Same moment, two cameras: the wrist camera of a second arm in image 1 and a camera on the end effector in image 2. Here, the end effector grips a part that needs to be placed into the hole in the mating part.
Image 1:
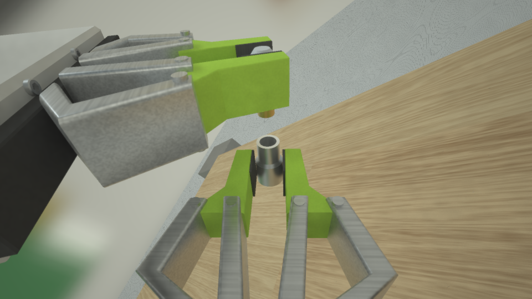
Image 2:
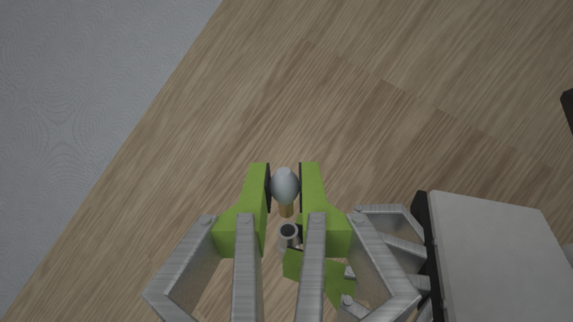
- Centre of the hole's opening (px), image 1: (267, 141)
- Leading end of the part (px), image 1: (266, 113)
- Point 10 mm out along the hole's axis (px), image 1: (266, 125)
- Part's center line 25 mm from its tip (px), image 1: (262, 60)
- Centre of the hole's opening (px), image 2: (287, 230)
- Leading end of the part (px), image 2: (286, 212)
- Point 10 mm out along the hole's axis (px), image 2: (286, 219)
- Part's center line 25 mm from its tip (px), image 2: (284, 178)
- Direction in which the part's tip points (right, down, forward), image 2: [0.04, 0.77, 0.64]
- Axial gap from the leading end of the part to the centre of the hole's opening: 16.3 mm
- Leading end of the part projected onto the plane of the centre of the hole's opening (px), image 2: (287, 230)
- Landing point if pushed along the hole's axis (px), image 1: (267, 141)
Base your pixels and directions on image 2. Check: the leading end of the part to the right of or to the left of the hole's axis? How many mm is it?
0.0 mm
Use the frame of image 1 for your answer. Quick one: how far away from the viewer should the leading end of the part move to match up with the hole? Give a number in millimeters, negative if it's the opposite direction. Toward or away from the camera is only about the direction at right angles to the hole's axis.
0.0
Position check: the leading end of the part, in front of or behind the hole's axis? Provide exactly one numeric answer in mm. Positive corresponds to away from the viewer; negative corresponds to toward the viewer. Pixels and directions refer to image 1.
0.0
